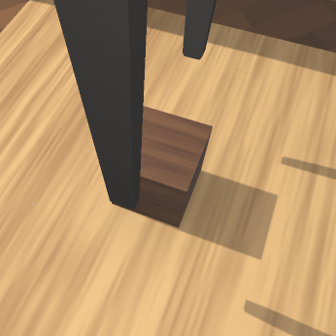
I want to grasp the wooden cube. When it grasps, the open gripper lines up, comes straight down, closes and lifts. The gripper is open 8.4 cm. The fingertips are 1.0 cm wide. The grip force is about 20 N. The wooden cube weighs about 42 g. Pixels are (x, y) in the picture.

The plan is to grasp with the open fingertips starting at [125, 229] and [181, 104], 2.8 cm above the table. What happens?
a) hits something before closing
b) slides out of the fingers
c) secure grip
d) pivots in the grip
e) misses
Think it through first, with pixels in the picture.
Way in: clear.
The fingers overlap it by 1.3 cm from their tips.
Width at the pads: 4.0 cm
Once gripped, the pads press on it head-on.
Weight: about 42 g
Center of mass: [158, 167], 0.1 cm horizontally from the middle of where it's gripped
The pads can hold that.
Answer: c
